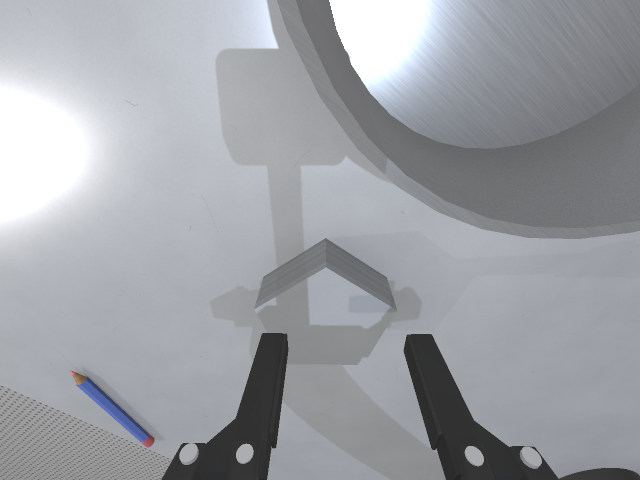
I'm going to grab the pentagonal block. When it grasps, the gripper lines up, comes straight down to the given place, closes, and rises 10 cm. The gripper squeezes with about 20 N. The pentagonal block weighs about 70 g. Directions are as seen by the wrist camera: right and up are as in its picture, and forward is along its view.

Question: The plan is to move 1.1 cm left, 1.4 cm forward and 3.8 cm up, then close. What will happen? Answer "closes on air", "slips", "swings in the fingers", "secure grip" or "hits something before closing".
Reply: slips

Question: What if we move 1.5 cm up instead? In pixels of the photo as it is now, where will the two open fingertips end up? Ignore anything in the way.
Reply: (287, 306) and (404, 306)

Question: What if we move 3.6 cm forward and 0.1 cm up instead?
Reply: (295, 315) and (384, 316)
